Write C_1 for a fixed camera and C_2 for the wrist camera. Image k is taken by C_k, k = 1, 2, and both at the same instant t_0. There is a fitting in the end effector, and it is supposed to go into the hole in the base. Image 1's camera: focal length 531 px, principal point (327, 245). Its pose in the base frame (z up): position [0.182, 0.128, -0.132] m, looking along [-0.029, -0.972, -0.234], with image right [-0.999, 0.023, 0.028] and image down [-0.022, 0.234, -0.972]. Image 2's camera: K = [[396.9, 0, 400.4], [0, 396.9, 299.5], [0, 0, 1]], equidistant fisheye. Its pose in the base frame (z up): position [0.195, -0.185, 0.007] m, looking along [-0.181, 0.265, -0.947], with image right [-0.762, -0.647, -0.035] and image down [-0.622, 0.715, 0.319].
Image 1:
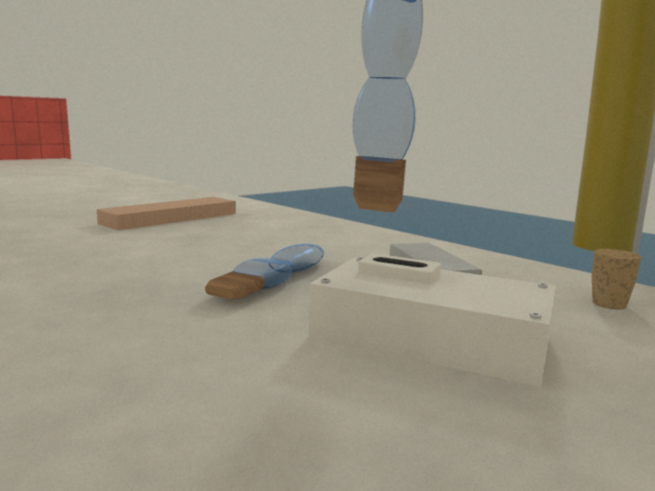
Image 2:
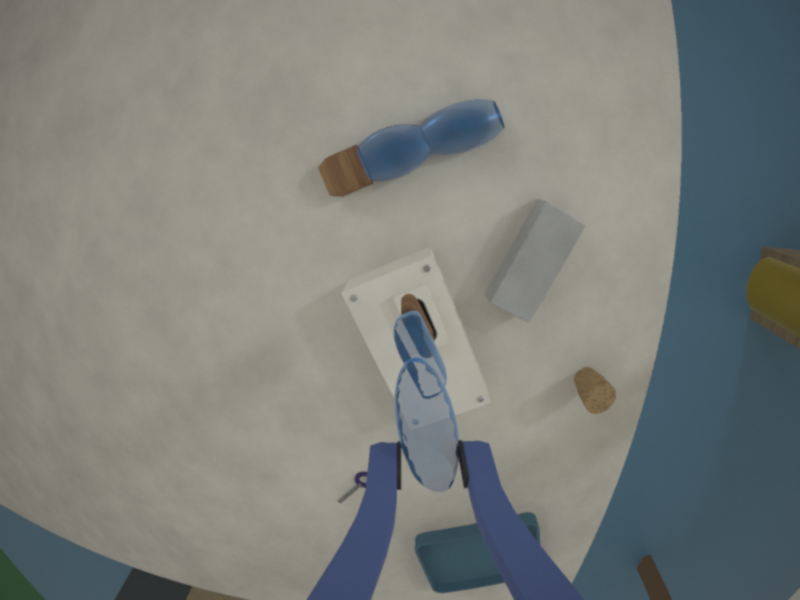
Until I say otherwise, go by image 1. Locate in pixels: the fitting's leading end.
(376, 209)

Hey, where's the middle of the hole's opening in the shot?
(399, 262)

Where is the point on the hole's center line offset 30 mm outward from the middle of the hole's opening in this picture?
(403, 202)

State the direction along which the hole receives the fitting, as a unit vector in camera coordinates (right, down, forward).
[-0.03, 0.97, 0.23]

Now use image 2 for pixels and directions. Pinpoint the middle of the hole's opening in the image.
(422, 321)

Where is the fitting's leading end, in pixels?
(416, 312)

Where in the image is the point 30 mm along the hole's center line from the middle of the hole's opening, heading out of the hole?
(423, 343)

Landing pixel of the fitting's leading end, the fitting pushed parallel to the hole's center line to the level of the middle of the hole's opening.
(416, 296)

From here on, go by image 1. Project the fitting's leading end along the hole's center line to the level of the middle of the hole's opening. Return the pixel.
(374, 257)

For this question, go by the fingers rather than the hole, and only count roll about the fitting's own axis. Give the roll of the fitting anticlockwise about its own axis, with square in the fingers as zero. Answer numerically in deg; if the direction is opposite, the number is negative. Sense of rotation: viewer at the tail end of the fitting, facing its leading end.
26

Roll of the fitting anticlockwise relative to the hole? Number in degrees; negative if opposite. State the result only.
2

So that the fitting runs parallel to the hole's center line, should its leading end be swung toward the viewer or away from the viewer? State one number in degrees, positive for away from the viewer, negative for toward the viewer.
1

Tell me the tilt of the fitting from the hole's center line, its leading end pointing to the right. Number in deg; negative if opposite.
-2

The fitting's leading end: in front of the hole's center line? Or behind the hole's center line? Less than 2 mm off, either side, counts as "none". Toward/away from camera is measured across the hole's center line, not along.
behind

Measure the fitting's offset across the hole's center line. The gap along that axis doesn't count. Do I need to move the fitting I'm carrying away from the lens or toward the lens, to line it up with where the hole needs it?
I need to move it toward the lens.

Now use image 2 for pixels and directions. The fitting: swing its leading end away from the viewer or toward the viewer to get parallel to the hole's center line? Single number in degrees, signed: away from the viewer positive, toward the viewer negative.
1

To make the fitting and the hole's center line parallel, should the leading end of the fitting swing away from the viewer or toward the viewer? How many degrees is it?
1° away
